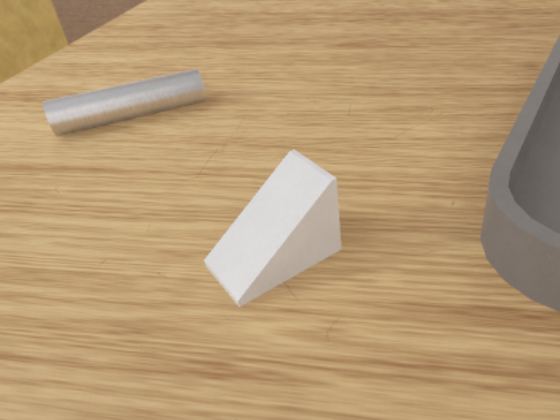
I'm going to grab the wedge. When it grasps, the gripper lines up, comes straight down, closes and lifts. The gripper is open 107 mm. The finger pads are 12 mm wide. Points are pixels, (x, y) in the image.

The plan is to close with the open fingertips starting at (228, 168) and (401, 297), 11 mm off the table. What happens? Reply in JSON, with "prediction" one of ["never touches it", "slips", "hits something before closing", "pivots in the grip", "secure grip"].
{"prediction": "secure grip"}
